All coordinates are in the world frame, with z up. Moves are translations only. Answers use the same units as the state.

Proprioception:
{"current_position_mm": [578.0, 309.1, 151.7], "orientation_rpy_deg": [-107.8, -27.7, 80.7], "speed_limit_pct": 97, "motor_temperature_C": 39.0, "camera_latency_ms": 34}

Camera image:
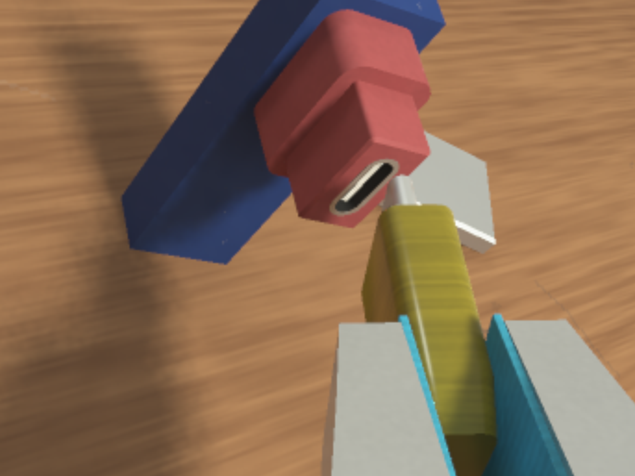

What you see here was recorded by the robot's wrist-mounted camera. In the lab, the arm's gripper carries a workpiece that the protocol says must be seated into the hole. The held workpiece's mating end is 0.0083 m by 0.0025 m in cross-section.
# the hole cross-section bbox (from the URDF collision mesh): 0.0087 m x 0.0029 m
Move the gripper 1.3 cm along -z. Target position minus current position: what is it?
[0.0, 0.0, -13.0]
